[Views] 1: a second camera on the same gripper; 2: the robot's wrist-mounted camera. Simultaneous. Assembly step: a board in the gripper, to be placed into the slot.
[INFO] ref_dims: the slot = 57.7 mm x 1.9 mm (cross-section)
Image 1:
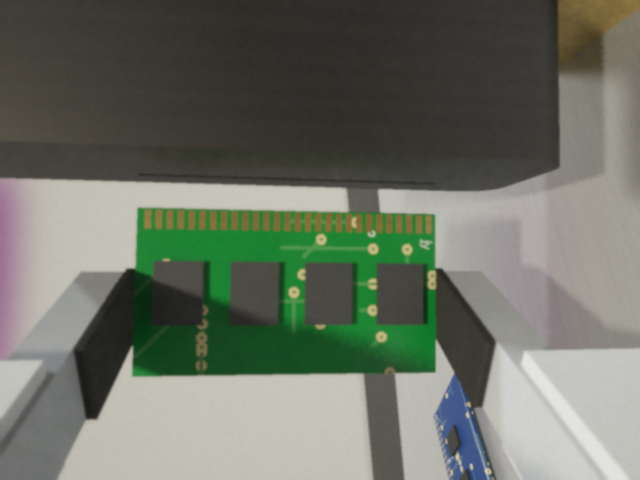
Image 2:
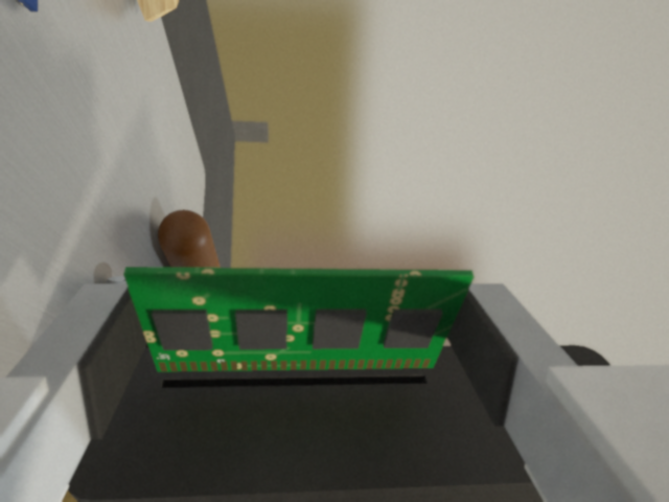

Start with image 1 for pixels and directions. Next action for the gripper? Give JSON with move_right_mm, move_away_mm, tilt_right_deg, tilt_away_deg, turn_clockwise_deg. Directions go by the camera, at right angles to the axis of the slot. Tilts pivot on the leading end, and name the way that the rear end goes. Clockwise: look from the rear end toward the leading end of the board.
{"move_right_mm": 0.1, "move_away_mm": 0.0, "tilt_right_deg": 0, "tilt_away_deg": 0, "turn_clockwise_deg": 0}
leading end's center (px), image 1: [290, 211]
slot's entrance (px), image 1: [292, 179]
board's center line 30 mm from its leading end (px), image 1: [288, 367]
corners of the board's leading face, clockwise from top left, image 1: [141, 207], [431, 213], [428, 214], [144, 208]
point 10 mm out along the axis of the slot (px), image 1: [291, 230]
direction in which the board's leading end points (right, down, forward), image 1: [0.01, -1.00, 0.06]
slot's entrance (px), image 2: [298, 381]
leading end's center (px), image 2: [299, 366]
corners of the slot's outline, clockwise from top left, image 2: [165, 379], [422, 375], [424, 382], [164, 387]
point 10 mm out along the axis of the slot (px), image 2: [299, 357]
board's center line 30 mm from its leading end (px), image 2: [305, 276]
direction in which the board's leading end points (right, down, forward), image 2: [-0.09, 0.67, 0.74]
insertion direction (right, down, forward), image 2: [-0.09, 0.67, 0.73]
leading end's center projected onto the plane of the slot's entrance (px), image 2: [298, 381]
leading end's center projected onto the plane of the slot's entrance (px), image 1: [291, 179]
